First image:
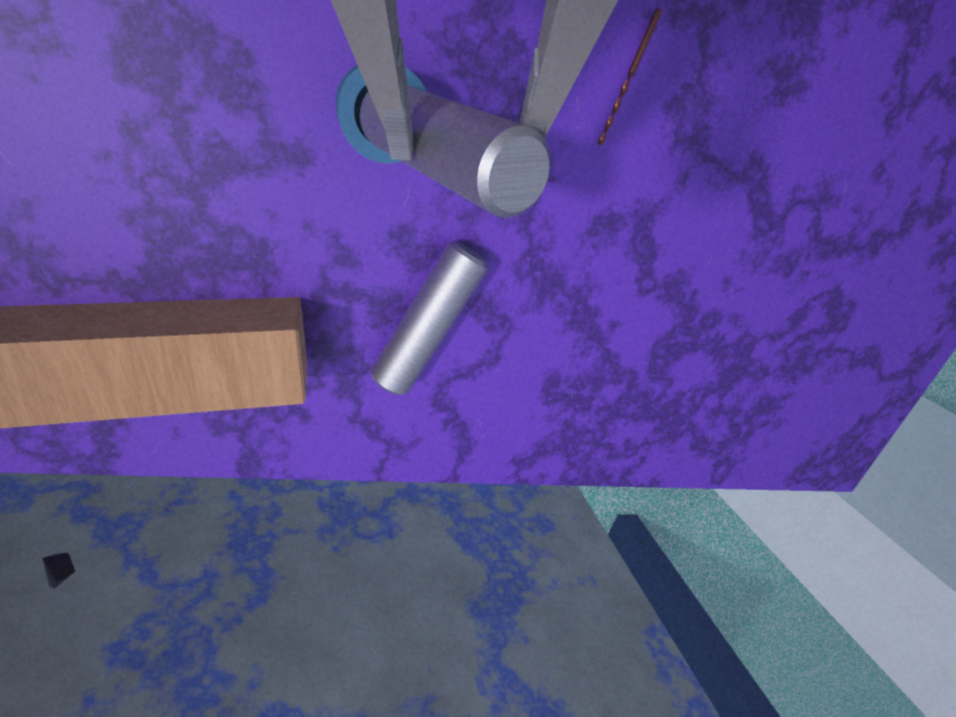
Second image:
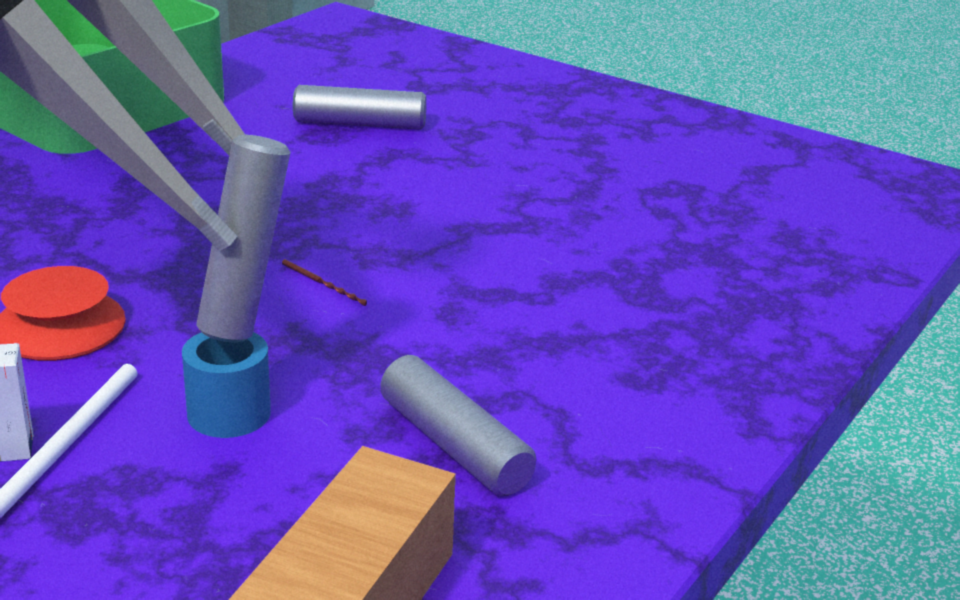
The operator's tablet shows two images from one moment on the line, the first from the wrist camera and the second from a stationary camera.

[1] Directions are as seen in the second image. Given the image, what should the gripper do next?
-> Tilt the grasped peg's back end 14° left and 12° toward the camera, pivoting on its tip. Then push it straight in.
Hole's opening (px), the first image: (385, 114)
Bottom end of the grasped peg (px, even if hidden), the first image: (388, 115)
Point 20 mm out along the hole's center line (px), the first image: (392, 118)
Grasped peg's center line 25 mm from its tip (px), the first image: (420, 130)
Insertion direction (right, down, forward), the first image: [-0.26, -0.48, 0.84]
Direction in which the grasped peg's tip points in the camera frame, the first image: [-0.53, -0.51, 0.68]
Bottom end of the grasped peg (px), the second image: (223, 333)
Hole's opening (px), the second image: (225, 349)
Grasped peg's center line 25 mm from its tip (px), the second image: (235, 275)
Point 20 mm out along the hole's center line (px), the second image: (222, 307)
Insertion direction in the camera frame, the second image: [-0.04, 0.86, 0.50]
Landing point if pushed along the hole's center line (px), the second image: (224, 349)
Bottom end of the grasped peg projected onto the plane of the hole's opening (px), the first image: (385, 113)
